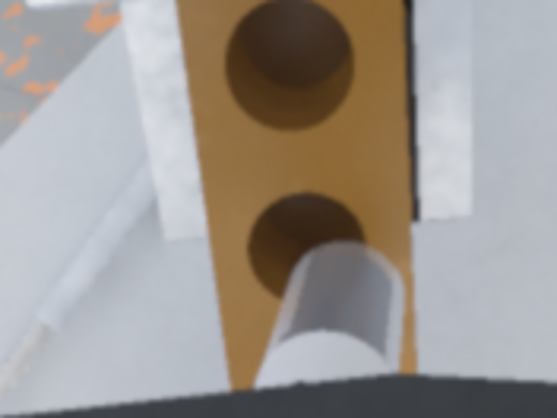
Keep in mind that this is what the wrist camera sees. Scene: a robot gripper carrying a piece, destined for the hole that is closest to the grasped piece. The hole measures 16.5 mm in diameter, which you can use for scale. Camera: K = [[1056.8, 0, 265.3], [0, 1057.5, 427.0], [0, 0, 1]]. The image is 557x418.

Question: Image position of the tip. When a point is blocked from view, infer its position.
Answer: (346, 293)
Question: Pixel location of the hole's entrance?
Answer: (306, 250)
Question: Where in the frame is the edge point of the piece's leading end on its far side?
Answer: (343, 340)
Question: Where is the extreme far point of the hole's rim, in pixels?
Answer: (304, 305)
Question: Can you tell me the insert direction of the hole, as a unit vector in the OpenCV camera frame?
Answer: [0.07, -0.51, 0.86]
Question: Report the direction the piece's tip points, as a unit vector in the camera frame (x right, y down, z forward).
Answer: [0.14, -0.51, 0.85]
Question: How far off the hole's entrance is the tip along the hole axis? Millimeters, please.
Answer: 11 mm
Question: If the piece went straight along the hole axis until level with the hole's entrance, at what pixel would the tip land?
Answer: (346, 260)
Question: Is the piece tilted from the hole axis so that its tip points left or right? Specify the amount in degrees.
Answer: 4 degrees right
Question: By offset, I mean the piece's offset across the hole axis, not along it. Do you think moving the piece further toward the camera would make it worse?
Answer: No
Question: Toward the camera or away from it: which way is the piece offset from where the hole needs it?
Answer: Away
